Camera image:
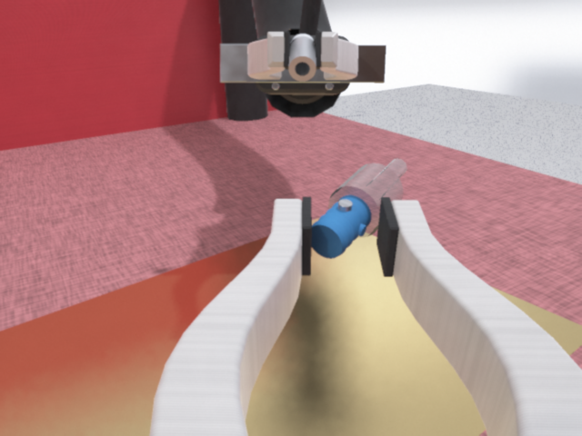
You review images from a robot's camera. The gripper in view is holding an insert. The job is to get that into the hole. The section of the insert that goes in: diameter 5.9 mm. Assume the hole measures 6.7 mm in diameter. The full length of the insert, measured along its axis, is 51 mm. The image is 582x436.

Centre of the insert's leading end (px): [398, 166]
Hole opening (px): [302, 69]
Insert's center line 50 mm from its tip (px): [326, 240]
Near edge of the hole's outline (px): [301, 62]
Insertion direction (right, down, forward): [0.02, -0.70, 0.71]
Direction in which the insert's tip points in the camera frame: [0.54, -0.47, 0.70]
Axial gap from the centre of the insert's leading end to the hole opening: 7.04 cm
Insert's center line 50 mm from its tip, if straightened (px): [424, 285]
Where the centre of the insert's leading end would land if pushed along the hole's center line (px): [377, 65]
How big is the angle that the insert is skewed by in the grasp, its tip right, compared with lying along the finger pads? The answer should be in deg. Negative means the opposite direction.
31
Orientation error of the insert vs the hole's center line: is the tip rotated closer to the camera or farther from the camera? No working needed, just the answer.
Farther
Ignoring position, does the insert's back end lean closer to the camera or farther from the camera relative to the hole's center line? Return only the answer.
Closer
